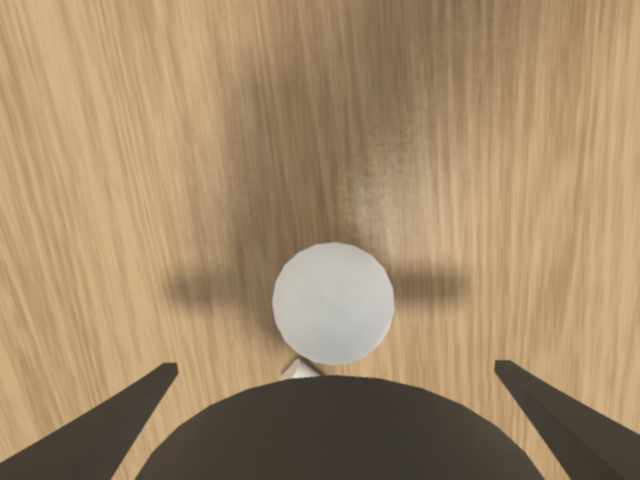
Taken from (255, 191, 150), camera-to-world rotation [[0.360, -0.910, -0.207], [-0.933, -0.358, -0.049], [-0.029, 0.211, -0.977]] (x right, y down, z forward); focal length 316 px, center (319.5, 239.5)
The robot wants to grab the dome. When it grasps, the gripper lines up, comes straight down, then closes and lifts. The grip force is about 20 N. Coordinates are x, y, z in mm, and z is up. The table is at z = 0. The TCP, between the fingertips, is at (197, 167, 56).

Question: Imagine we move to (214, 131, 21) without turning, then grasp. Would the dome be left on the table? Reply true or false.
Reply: true

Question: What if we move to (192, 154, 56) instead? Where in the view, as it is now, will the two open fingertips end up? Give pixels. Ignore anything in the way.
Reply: (209, 392) and (522, 390)

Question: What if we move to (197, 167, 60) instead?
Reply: (171, 375) and (501, 373)

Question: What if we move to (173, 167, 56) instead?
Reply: (160, 423) and (462, 423)

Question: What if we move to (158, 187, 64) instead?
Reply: (78, 459) and (394, 460)

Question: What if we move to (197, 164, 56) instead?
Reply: (184, 370) and (501, 367)

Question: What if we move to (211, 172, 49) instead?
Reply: (185, 317) and (492, 313)

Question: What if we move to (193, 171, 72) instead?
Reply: (133, 408) and (503, 407)
